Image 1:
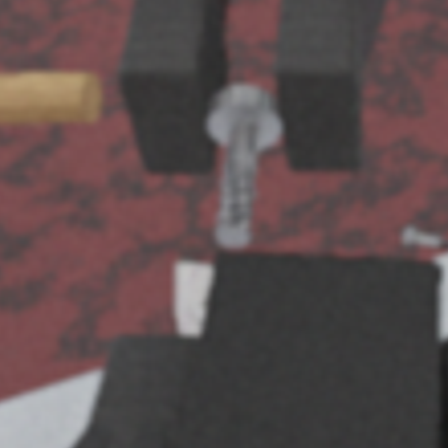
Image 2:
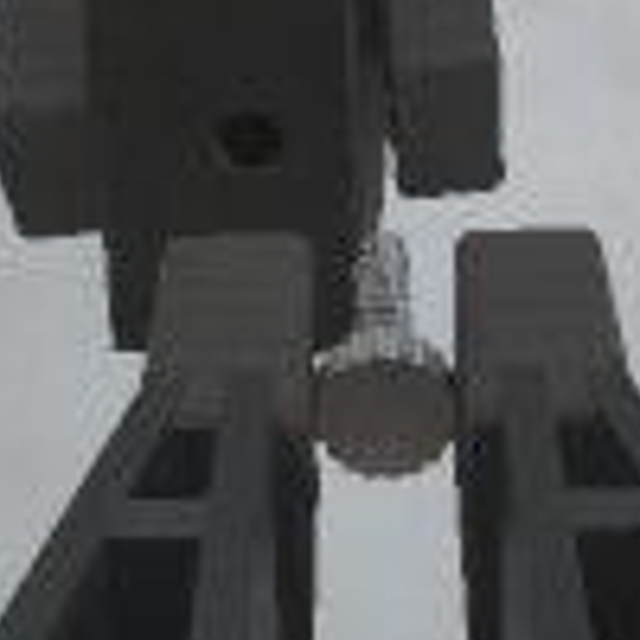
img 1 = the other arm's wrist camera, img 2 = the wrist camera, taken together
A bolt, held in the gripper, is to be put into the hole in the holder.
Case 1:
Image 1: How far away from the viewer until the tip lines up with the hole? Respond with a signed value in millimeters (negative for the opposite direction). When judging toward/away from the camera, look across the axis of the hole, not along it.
-4
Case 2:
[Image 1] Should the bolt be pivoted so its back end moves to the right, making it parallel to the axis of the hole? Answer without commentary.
Yes
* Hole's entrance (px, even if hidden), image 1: [319, 337]
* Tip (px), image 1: [232, 238]
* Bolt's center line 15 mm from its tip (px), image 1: [244, 135]
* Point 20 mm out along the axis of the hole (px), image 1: [336, 183]
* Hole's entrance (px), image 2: [249, 143]
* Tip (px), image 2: [382, 251]
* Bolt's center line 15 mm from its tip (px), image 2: [384, 377]
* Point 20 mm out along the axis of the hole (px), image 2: [216, 290]
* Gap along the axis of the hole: 13 mm
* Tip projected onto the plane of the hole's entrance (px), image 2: [390, 160]
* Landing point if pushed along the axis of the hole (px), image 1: [214, 338]
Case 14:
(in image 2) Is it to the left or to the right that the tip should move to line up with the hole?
Left
